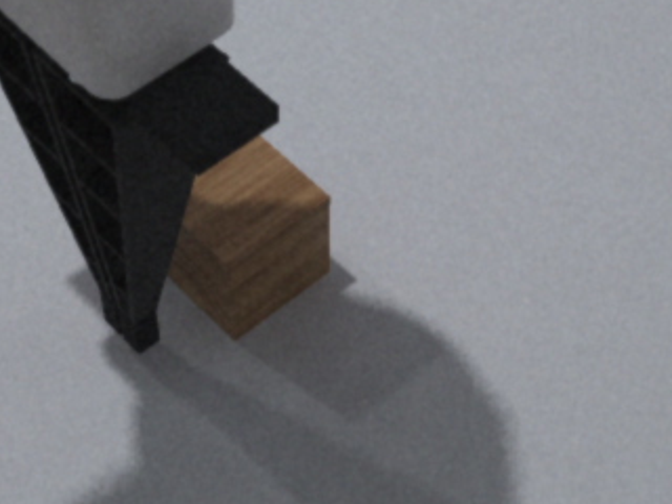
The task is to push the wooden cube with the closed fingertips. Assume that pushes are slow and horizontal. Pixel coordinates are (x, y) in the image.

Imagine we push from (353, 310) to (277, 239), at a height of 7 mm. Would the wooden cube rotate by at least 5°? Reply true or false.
true
